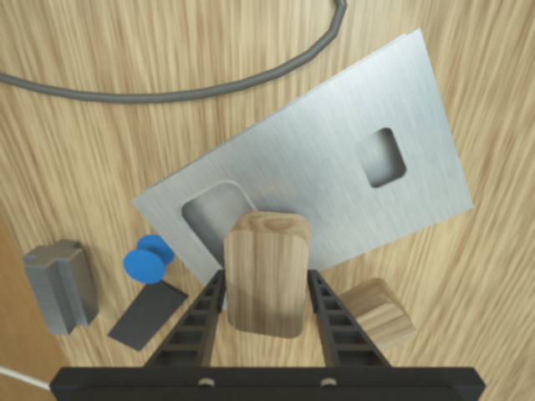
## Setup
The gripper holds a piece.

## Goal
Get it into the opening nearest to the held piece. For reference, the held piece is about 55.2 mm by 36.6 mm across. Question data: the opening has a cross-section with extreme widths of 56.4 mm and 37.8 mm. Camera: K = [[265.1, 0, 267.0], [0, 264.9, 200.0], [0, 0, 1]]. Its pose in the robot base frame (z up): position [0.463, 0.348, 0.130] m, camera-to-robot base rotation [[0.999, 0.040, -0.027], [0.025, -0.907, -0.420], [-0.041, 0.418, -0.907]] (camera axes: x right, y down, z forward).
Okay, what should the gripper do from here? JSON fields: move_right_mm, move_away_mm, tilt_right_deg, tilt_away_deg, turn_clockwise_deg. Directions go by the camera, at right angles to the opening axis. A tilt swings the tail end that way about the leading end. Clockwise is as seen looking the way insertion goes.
{"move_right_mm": -25.1, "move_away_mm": -3.7, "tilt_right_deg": 9, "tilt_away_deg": 4, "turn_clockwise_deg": -30}
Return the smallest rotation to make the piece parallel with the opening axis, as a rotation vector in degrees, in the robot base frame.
[5, 8, 0]
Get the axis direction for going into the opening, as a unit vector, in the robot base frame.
[0.00, 0.00, -1.00]
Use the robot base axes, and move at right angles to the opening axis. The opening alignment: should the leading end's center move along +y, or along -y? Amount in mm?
7.2 mm +y
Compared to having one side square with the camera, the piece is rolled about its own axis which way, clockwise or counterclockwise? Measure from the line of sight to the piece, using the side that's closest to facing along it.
Counterclockwise
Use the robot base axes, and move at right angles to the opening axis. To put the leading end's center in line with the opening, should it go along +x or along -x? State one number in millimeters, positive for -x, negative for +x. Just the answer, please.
24.3
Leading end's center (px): [273, 260]
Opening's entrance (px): [231, 234]
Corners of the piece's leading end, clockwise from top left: [238, 209], [311, 215], [304, 306], [241, 297]
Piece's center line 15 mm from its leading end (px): [267, 276]
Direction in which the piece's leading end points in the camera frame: [0.18, -0.33, 0.93]
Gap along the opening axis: 12.6 mm
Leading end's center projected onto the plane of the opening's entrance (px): [273, 246]
